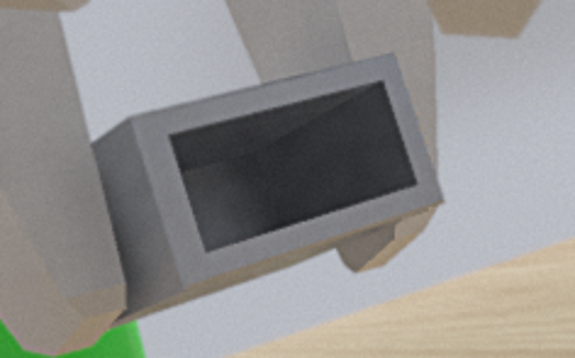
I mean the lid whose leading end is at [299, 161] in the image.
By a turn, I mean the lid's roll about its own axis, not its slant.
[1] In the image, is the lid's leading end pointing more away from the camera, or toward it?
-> toward
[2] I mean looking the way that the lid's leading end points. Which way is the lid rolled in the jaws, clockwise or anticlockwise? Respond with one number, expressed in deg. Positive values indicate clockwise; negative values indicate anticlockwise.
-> 4.3
